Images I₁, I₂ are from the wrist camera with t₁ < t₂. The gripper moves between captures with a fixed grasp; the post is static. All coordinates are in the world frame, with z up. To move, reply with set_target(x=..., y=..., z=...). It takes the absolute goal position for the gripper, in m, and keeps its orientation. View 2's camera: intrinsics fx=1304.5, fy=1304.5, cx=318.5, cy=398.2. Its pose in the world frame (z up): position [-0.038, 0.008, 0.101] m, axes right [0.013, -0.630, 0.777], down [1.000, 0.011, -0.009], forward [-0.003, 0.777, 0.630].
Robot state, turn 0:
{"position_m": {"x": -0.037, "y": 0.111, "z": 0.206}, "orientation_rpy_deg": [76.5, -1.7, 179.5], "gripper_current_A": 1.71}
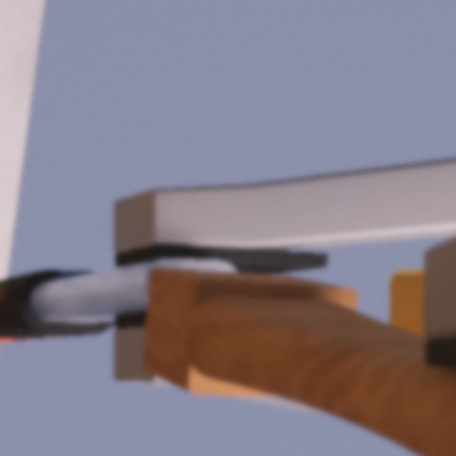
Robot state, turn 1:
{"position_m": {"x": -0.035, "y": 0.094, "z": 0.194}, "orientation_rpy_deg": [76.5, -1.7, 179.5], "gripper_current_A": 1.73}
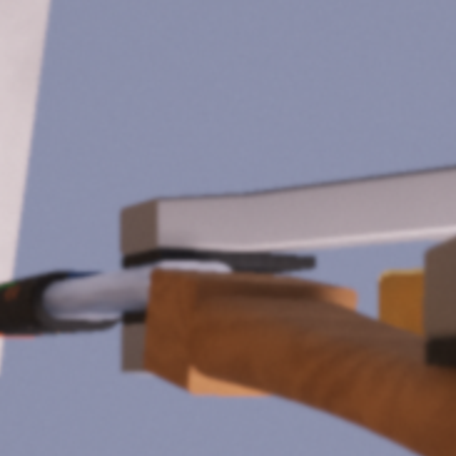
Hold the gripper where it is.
set_target(x=-0.035, y=0.094, z=0.194)

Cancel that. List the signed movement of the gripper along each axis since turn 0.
{"x": 0.002, "y": -0.017, "z": -0.012}

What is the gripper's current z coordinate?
0.194

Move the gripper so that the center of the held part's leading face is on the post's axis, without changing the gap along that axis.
set_target(x=-0.043, y=0.092, z=0.202)
